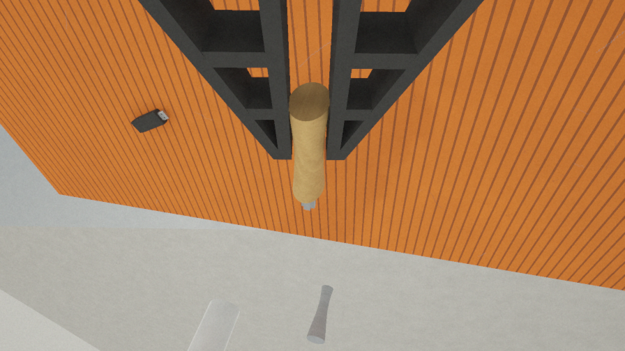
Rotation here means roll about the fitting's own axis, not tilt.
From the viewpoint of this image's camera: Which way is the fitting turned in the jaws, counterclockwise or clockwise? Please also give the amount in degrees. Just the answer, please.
Clockwise, 14°
